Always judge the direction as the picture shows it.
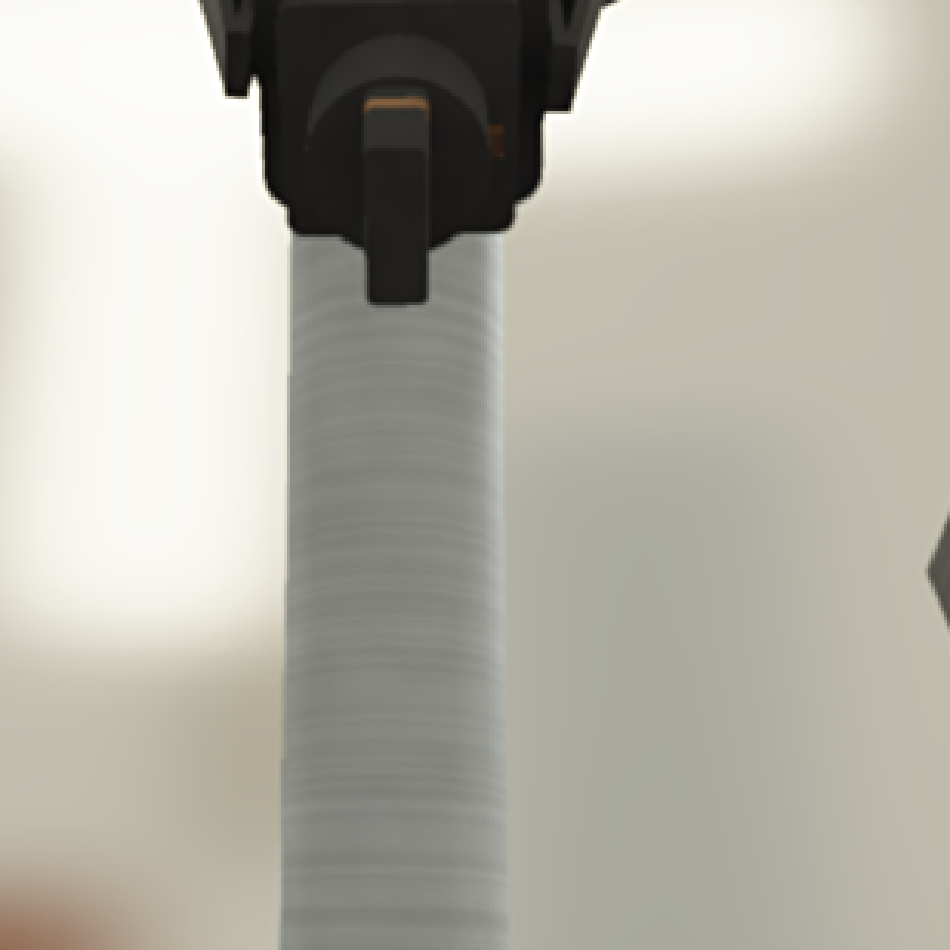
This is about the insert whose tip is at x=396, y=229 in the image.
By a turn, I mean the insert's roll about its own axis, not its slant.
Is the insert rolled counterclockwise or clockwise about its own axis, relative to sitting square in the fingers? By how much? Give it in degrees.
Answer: counterclockwise, 4°

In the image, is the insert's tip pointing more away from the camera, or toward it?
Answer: toward
